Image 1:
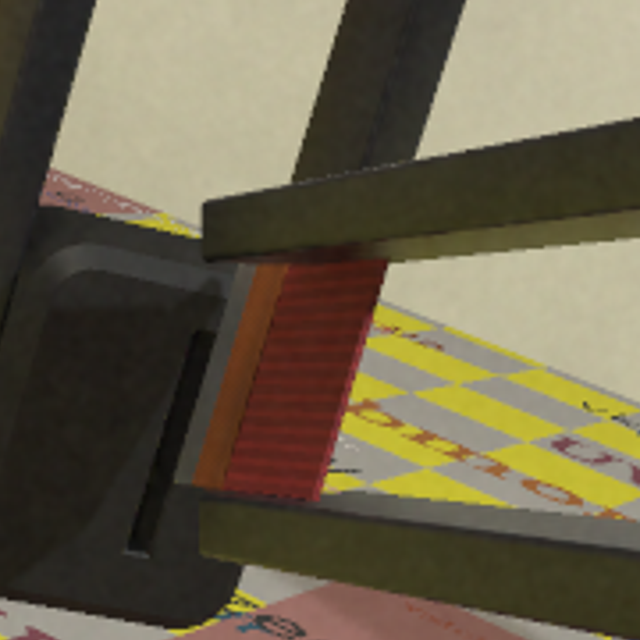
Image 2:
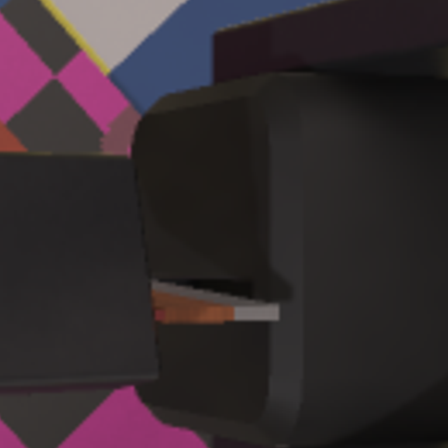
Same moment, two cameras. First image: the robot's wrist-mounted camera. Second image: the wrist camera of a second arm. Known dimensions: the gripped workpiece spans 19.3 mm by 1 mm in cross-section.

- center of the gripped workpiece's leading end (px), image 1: [211, 373]
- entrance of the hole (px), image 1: [171, 444]
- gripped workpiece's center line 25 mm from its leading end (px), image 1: [345, 373]
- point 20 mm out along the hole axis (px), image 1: [247, 529]
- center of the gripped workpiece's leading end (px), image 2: [190, 294]
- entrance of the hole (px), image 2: [199, 293]
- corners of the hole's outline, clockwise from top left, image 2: [152, 278], [251, 280], [251, 310], [152, 304]
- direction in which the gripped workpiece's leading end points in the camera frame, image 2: [0.81, -0.01, 0.59]
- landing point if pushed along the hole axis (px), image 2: [237, 294]
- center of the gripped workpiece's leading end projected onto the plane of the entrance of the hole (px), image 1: [197, 360]
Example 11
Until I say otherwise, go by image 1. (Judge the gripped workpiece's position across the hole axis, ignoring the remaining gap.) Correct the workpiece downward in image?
Yes
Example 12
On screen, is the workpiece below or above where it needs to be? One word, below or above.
above
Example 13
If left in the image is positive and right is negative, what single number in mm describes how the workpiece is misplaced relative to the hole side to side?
-2.1 mm
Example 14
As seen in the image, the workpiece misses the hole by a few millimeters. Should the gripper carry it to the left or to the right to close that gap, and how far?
To the left, 2.1 mm
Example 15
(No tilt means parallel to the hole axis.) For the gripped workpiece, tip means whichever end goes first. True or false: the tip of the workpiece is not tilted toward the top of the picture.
True
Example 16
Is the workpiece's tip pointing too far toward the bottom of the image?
Yes
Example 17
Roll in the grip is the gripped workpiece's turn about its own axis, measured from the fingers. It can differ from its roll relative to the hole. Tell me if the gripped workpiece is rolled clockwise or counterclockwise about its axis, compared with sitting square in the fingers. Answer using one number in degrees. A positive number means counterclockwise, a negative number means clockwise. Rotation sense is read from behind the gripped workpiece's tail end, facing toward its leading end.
-17.7
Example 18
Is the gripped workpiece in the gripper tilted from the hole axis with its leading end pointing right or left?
left
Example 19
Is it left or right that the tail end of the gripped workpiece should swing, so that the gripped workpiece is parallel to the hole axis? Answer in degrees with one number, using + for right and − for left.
-5.2
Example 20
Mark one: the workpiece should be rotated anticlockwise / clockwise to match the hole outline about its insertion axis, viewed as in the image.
anticlockwise
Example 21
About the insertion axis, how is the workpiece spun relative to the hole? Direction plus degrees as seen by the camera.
CW 6.6°
